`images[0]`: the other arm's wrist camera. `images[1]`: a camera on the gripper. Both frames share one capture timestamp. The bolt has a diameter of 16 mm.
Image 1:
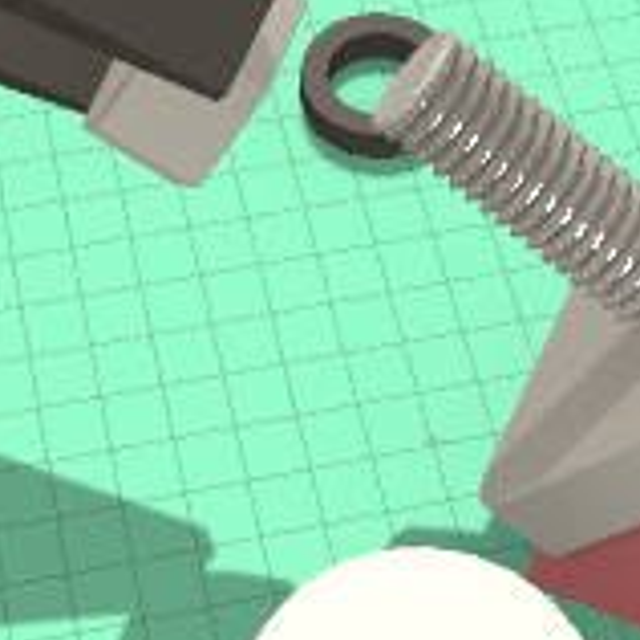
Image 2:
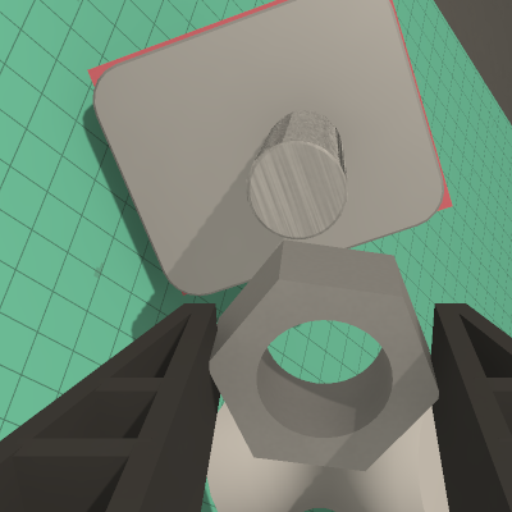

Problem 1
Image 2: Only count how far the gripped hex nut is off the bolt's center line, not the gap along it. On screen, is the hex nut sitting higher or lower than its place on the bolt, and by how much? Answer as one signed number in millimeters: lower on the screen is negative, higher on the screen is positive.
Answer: -16.5 mm

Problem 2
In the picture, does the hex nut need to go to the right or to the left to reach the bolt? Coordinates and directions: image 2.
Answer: It needs to go to the left.

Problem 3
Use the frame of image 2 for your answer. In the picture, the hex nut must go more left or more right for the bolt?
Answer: More left

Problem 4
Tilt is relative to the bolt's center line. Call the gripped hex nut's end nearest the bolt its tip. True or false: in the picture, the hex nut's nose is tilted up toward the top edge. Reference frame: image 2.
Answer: True

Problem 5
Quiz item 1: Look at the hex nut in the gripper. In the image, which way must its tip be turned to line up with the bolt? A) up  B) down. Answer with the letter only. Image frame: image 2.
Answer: B
